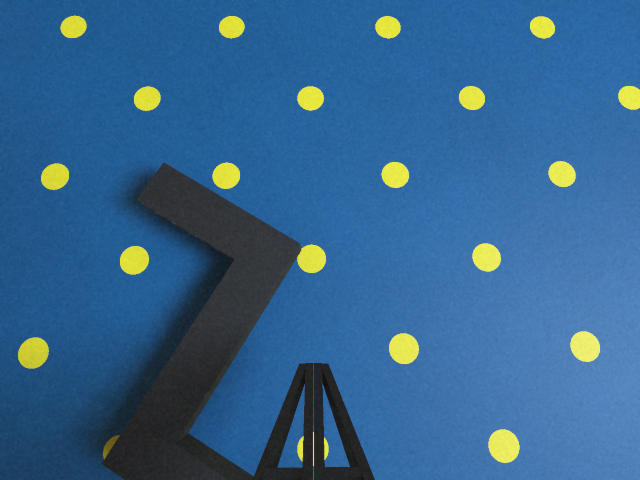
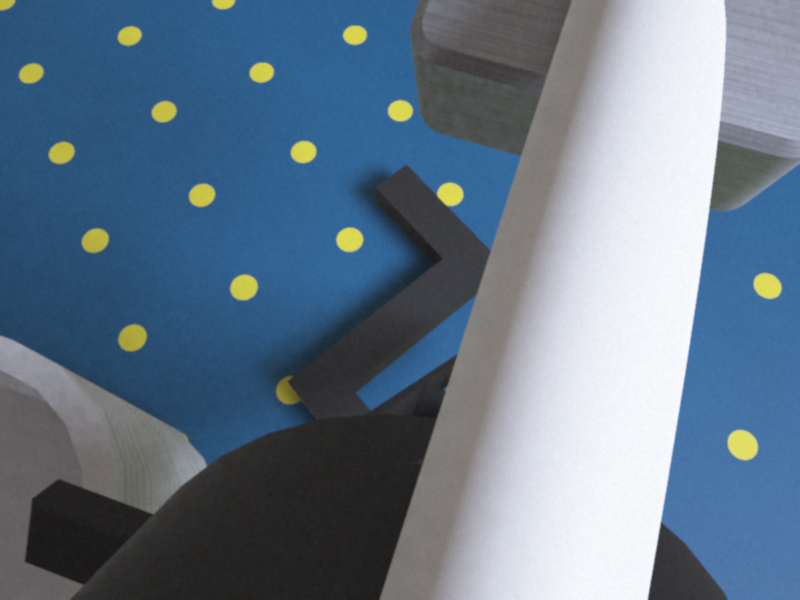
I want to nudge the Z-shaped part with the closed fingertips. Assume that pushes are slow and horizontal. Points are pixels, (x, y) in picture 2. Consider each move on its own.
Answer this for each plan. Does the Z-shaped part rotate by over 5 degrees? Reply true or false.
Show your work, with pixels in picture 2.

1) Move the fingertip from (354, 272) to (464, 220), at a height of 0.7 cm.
Center of mass: (398, 326)
Looking along the push, its line passes 2.4 cm left of the center of mass.
Pushing on the left turns it clockwise.
Answer: true

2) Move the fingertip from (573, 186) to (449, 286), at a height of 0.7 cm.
Center of mass: (398, 326)
The line of the push goes through the center of mass.
That leaves almost no lever to turn it.
Answer: false
